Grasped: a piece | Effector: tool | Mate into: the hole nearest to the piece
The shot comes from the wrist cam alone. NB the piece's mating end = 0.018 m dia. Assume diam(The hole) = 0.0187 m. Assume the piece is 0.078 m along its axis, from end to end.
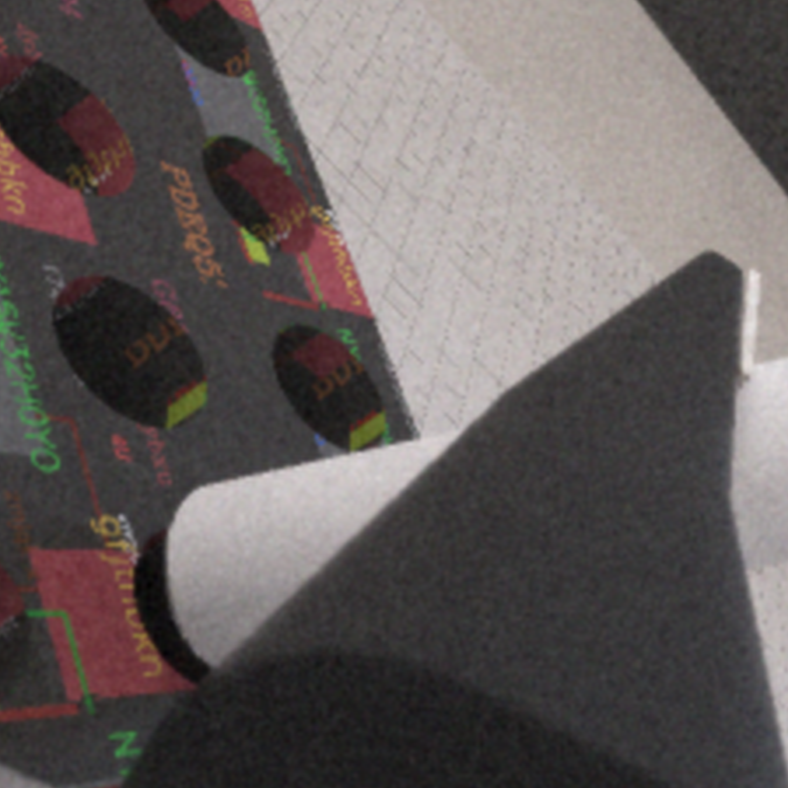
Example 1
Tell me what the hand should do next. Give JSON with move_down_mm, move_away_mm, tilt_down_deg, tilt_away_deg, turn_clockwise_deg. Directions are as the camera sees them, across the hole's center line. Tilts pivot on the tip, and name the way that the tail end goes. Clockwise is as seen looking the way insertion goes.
{"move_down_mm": 2.3, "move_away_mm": 2.7, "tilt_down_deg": -20, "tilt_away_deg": -6, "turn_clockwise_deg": 0}
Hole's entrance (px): (215, 609)
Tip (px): (216, 580)
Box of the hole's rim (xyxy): [132, 525, 289, 697]
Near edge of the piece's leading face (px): (171, 612)
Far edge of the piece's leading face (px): (255, 552)
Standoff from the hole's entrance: 4 mm
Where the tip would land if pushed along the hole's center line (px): (185, 600)
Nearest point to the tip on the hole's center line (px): (245, 589)
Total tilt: 21°
